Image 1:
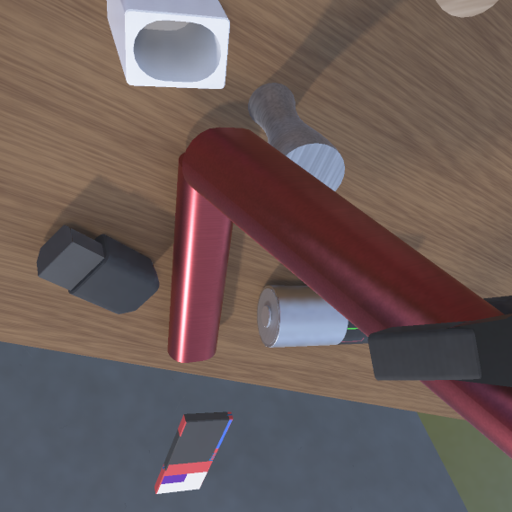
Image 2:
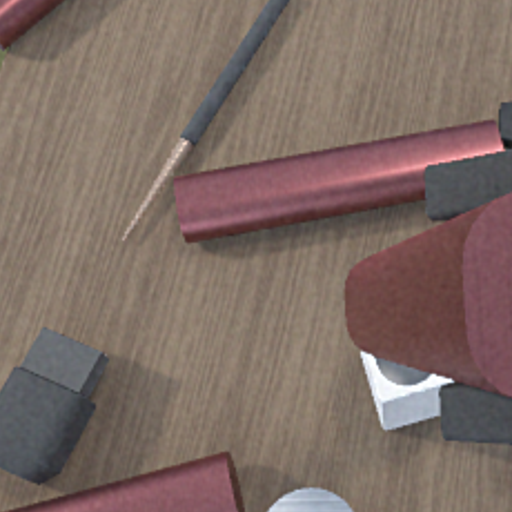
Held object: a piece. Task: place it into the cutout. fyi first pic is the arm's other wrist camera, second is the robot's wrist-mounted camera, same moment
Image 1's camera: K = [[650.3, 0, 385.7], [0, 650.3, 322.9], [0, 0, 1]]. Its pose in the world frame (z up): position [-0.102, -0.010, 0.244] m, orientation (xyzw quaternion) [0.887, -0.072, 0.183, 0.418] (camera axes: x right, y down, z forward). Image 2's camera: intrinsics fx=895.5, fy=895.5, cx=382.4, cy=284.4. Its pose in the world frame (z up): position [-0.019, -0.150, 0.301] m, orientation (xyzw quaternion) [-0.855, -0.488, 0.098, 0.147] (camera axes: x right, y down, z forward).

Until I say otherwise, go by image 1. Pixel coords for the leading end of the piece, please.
(223, 159)
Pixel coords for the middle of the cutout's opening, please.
(178, 52)
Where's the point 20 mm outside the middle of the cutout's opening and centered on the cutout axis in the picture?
(192, 85)
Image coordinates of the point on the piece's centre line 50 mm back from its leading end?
(345, 255)
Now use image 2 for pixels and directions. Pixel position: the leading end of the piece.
(381, 306)
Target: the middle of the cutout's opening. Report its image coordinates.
(403, 344)
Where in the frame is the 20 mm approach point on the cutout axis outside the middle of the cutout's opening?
(403, 323)
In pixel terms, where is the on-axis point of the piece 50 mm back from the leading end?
(423, 303)
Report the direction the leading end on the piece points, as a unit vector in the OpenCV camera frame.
[-0.16, 0.03, 0.99]
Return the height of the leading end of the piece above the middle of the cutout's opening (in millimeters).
48 mm
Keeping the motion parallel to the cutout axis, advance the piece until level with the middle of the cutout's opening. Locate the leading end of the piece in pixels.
(385, 358)
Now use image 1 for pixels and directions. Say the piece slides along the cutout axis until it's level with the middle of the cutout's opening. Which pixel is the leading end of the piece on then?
(186, 72)
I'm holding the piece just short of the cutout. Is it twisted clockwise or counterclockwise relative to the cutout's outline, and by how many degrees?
Clockwise, 11 degrees.
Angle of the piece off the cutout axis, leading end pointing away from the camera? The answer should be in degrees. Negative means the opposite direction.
-4
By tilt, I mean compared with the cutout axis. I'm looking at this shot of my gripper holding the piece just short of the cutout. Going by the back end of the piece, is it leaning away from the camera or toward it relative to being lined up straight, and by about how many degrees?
Away from the camera, 4°
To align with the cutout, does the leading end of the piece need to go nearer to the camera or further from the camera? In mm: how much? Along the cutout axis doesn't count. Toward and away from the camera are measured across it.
nearer, 7 mm
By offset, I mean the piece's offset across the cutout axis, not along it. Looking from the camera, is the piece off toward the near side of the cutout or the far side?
Far side
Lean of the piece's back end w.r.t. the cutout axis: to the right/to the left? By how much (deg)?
right, 21°
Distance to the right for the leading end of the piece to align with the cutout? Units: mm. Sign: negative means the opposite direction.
0
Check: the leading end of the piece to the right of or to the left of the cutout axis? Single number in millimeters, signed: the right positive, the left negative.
0
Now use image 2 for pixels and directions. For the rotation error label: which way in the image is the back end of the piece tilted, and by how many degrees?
Right, 10°
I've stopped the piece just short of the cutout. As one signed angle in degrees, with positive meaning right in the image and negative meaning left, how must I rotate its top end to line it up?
-10°
